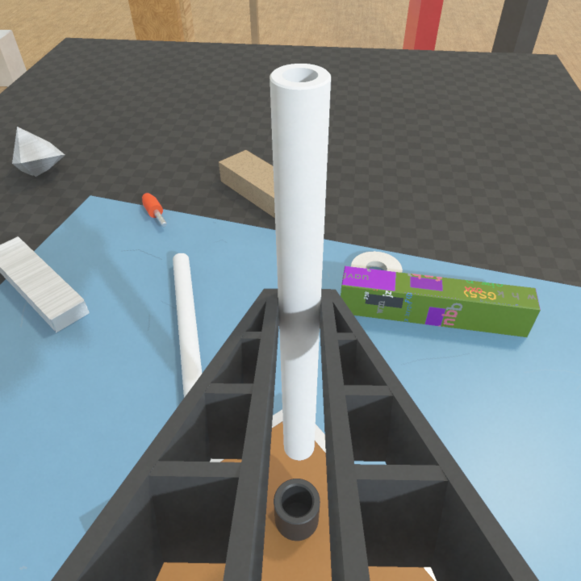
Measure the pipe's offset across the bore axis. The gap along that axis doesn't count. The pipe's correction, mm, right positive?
-0.6 mm
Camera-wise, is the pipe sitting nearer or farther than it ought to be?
farther
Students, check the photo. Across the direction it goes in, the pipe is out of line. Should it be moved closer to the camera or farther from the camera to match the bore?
Closer
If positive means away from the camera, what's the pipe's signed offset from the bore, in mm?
+2.4 mm
